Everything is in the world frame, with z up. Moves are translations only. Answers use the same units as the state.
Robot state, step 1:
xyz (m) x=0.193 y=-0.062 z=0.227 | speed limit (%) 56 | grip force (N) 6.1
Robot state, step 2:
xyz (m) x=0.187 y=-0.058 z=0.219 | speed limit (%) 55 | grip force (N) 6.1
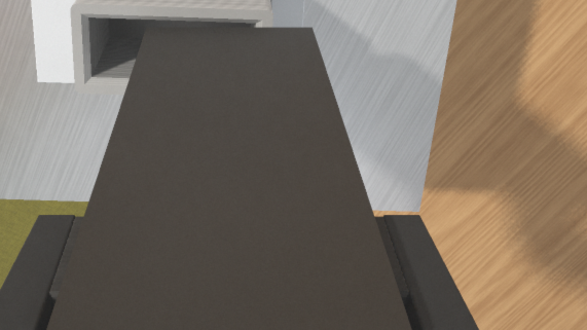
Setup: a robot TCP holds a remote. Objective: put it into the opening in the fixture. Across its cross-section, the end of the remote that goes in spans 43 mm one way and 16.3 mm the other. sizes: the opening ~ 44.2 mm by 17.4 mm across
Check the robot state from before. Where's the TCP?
x=0.187 y=-0.058 z=0.219

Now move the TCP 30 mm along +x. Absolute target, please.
x=0.217 y=-0.058 z=0.219

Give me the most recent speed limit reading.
55%
